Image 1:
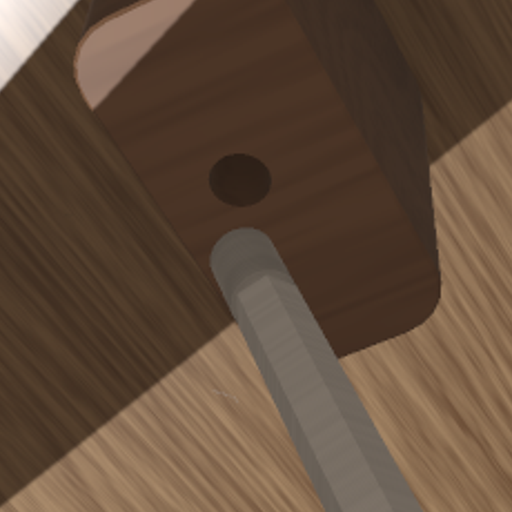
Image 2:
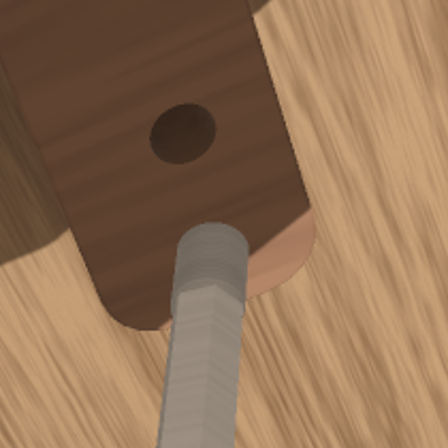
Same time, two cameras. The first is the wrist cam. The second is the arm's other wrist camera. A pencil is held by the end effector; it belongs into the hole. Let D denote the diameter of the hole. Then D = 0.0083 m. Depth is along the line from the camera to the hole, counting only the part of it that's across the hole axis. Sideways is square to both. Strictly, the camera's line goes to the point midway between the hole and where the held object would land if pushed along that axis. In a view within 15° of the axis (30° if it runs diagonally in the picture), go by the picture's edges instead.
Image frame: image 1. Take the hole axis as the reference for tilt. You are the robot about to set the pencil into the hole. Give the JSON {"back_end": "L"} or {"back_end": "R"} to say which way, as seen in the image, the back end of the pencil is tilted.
{"back_end": "R"}
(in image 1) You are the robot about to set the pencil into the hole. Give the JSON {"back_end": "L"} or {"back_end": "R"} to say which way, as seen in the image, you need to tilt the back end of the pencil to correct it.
{"back_end": "L"}
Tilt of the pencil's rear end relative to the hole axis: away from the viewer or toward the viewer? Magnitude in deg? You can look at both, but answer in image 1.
9° toward
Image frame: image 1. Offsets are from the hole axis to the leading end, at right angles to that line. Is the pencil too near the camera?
Yes
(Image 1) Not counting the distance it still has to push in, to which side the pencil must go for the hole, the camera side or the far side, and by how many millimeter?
To the far side, 3.8 mm.
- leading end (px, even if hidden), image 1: (240, 253)
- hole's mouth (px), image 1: (240, 180)
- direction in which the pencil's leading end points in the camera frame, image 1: [-0.28, -0.46, 0.84]
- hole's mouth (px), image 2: (182, 134)
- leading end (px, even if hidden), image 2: (213, 246)
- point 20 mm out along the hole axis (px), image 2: (225, 208)
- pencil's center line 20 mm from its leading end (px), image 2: (203, 354)
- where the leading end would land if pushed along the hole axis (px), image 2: (167, 161)
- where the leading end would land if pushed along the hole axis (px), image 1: (248, 156)
